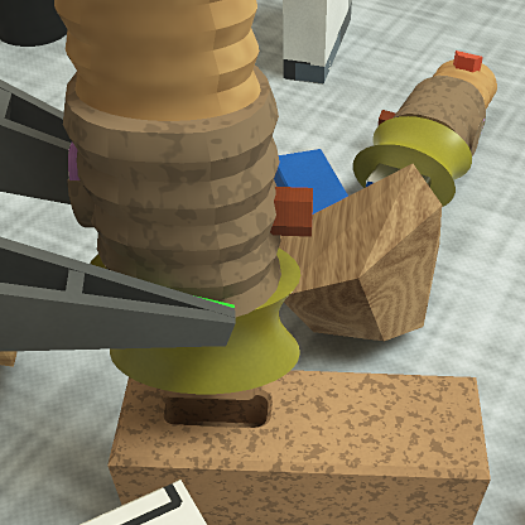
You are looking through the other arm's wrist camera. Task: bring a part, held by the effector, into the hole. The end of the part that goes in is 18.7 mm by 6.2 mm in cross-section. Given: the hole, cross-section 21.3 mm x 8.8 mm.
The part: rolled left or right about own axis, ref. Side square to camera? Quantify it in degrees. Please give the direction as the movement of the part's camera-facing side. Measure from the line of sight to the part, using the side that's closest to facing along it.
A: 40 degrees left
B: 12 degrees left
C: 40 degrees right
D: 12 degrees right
B
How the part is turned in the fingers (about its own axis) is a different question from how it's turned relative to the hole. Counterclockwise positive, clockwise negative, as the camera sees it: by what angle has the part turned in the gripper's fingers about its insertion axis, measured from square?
-7°
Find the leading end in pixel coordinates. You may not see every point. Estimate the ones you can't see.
[210, 387]
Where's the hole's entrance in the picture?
[215, 406]
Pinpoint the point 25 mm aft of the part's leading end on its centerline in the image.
[196, 290]
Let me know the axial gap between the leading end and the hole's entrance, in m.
0.0062
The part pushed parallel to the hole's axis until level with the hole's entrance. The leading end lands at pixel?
[213, 407]
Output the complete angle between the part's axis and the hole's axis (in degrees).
0
